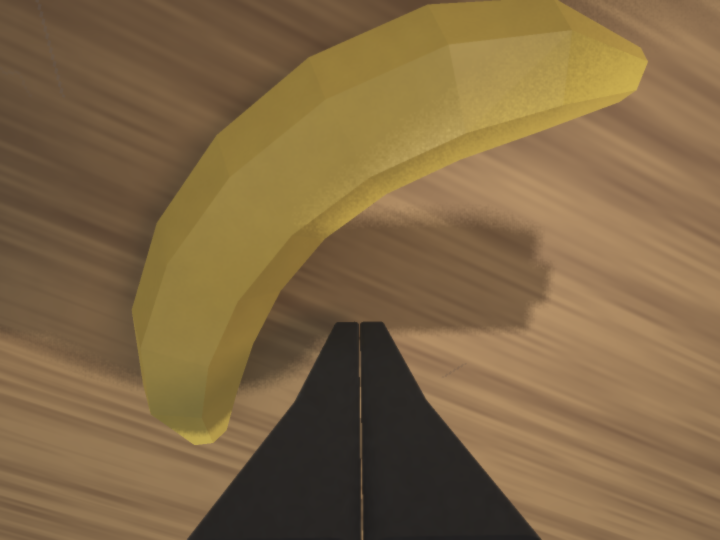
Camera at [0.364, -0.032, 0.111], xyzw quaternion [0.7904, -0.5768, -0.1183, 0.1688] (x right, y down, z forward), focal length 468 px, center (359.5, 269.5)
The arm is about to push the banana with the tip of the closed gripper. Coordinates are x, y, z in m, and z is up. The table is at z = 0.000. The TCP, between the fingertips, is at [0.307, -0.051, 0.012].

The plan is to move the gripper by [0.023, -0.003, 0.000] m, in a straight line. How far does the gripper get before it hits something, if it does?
All the way
